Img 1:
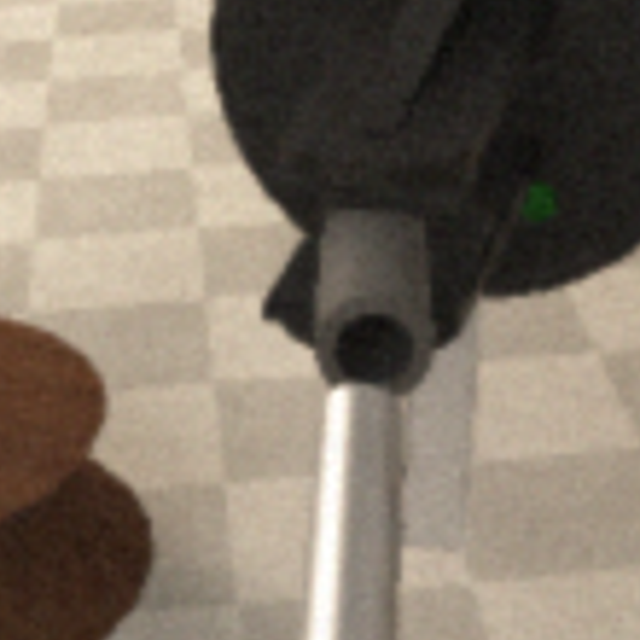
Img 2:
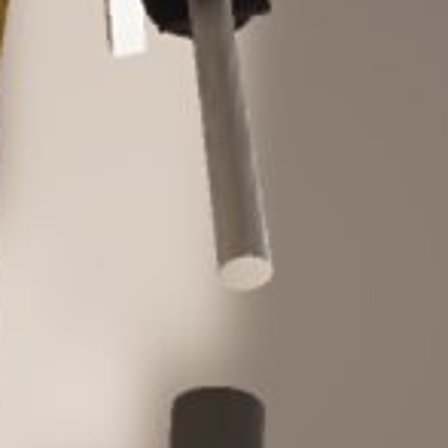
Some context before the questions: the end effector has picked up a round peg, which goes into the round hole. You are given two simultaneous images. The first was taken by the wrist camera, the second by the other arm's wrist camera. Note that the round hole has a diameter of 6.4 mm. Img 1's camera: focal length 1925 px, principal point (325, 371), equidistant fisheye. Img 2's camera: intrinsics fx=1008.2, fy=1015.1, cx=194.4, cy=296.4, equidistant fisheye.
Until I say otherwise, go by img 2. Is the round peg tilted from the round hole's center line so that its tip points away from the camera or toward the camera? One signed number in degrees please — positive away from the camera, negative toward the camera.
-1
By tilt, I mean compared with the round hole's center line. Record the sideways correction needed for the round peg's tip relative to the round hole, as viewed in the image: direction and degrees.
Left, 7°
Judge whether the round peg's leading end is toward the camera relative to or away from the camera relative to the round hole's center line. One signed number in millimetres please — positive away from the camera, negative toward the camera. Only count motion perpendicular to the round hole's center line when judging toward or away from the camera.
1.1
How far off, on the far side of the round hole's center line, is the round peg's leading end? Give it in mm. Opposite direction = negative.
1.1
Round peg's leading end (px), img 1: (361, 420)
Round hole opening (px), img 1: (374, 350)
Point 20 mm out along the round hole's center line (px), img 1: (374, 465)
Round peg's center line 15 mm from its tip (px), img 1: (353, 547)
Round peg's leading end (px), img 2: (245, 273)
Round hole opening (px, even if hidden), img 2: (218, 409)
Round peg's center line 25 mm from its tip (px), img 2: (225, 119)
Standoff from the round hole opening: 17.9 mm
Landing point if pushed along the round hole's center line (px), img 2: (241, 414)
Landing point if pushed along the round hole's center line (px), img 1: (362, 321)
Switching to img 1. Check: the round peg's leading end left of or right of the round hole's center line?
Left
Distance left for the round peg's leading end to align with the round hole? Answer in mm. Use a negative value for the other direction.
-0.9
